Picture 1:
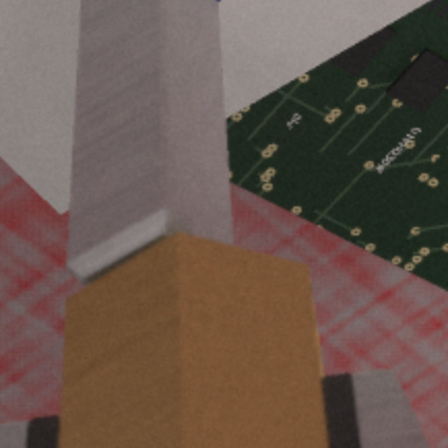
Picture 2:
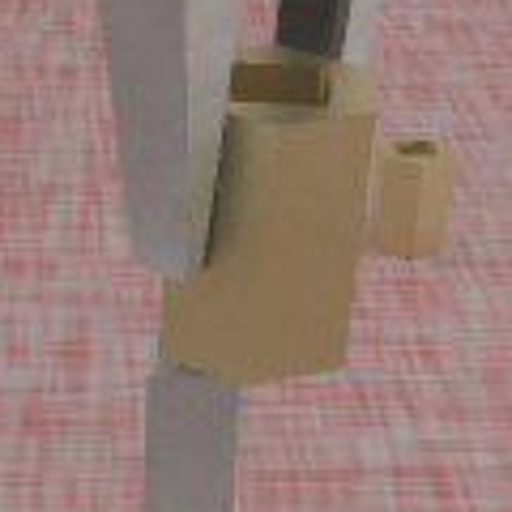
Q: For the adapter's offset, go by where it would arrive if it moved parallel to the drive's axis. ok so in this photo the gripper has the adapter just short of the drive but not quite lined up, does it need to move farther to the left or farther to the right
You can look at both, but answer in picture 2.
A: farther to the left
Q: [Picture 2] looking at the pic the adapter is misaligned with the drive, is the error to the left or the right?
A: to the right
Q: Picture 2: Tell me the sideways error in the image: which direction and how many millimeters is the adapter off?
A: Right, 5.1 mm
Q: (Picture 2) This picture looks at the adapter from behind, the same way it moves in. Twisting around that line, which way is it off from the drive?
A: Counterclockwise.
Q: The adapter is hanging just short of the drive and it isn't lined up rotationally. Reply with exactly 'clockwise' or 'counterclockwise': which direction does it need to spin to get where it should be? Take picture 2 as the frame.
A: clockwise
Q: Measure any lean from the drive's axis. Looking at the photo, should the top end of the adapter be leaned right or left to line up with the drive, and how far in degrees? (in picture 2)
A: Left, 1.7°
